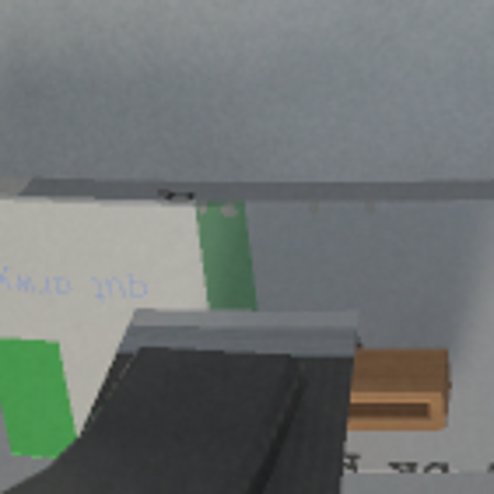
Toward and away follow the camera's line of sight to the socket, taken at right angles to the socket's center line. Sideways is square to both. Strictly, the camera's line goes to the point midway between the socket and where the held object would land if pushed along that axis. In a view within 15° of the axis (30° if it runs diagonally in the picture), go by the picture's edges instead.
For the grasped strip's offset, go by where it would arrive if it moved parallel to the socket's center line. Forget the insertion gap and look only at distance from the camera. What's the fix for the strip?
Move it away from the camera.
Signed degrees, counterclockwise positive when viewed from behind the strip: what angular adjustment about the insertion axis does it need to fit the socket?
+2
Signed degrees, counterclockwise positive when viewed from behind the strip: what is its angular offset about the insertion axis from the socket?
-2
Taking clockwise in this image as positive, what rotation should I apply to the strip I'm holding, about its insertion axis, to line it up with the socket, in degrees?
-2°
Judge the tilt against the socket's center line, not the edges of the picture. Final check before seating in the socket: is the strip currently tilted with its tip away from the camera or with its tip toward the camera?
It is tilted with its tip 5° away from the camera.
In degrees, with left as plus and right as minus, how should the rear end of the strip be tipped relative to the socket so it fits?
+3°
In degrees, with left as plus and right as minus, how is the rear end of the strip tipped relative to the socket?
-3°
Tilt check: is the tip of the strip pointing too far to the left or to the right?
left
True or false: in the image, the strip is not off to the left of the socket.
False
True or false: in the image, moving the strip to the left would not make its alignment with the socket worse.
False
